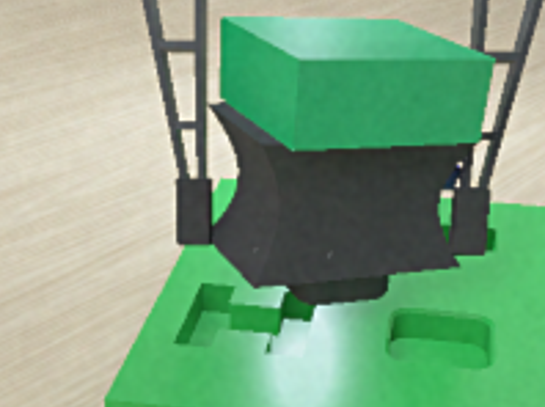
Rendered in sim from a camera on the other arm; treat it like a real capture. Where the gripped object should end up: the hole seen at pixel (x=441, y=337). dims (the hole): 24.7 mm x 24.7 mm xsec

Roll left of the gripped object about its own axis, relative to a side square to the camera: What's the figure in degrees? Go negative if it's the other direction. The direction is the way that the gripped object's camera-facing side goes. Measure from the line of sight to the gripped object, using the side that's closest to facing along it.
-28
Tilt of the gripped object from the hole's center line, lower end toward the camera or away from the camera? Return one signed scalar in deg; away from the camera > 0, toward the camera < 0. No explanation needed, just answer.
-5
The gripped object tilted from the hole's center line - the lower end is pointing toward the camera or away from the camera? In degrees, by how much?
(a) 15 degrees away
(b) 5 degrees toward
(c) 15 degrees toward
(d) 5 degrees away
b
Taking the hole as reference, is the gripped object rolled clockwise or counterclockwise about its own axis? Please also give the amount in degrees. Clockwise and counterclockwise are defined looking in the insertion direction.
counterclockwise, 32 degrees
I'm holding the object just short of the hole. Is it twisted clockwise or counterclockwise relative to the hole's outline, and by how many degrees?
Counterclockwise, 32 degrees.
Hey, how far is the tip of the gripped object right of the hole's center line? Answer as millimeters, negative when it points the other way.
-28.9
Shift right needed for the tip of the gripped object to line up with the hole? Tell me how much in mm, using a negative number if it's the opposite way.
+28.9
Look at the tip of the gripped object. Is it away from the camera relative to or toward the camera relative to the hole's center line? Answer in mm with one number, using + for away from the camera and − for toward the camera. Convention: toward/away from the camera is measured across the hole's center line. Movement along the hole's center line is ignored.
+8.1
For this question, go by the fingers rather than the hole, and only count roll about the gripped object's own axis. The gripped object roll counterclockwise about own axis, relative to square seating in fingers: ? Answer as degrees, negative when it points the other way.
+26
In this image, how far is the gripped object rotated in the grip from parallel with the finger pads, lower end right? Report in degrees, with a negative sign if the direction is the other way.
-3
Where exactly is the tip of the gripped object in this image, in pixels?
(328, 283)
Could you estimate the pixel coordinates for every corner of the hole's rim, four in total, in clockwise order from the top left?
(394, 307), (491, 317), (492, 369), (387, 358)
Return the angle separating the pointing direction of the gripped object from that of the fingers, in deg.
16 degrees
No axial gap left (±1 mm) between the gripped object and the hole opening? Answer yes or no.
no
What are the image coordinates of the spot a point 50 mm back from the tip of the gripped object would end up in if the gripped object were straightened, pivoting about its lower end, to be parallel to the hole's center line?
(339, 70)
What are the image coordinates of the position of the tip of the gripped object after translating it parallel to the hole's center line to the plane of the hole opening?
(326, 310)
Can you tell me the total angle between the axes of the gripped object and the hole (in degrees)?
6 degrees
